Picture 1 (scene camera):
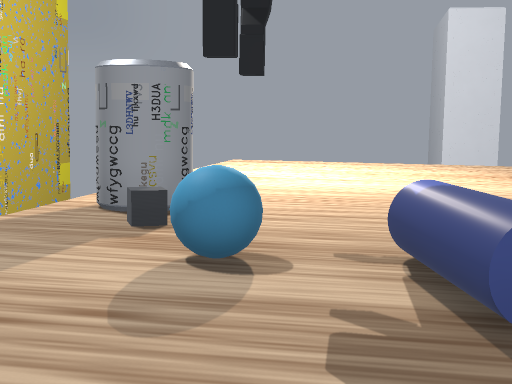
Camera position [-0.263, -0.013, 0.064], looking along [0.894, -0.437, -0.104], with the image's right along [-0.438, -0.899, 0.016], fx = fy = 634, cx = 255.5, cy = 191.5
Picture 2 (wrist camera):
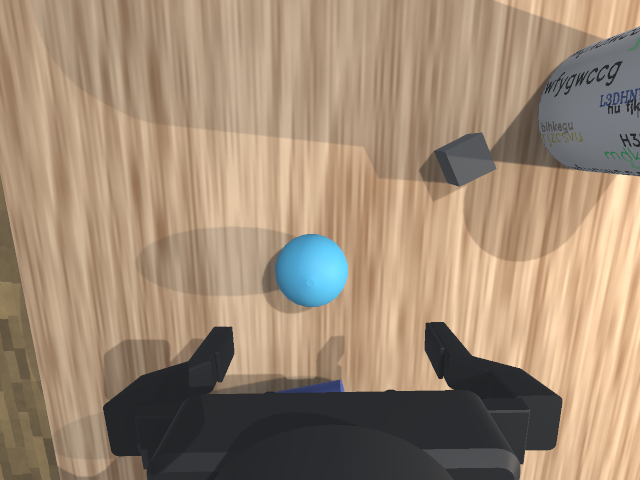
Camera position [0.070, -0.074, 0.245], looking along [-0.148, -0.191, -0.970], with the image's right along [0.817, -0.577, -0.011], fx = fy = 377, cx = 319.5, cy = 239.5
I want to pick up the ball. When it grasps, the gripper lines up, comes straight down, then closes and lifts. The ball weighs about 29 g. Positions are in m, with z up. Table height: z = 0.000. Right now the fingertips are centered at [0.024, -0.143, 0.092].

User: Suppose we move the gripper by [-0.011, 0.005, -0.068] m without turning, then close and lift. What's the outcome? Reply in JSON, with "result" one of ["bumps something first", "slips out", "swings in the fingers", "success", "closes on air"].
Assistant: {"result": "success"}
